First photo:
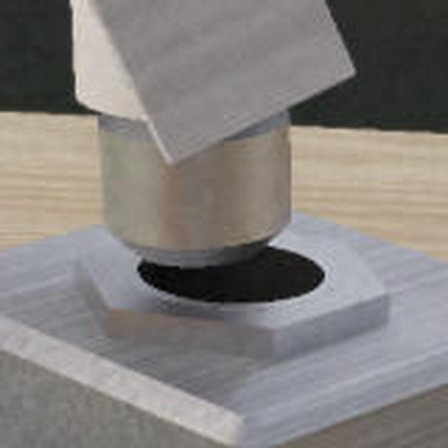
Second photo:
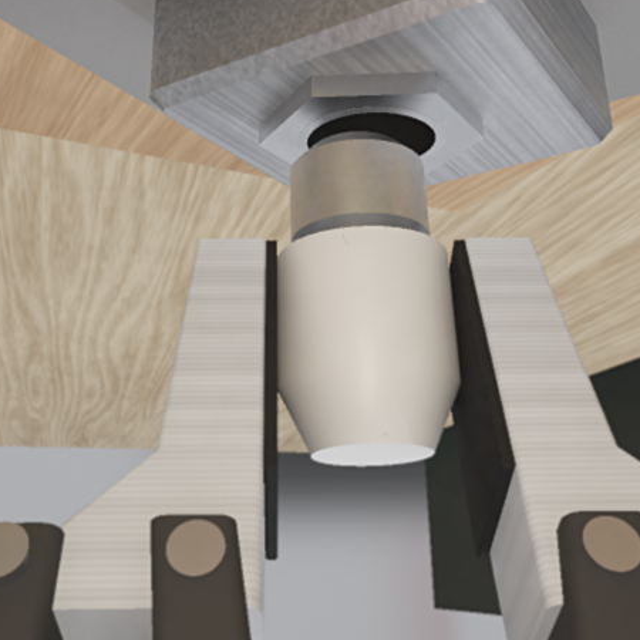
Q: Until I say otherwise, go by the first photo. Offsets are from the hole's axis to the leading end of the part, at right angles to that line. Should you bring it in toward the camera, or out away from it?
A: Out away from it
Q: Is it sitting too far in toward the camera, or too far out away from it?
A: Too far in toward the camera
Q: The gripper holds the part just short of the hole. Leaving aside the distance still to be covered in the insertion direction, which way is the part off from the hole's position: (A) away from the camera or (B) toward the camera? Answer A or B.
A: B
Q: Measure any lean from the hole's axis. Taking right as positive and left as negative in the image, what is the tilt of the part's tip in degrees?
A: 4°
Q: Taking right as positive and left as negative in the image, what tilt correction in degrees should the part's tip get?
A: -4°
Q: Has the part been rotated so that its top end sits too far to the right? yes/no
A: no
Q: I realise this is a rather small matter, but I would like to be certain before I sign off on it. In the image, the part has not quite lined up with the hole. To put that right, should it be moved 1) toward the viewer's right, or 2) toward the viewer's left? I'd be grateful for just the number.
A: 1
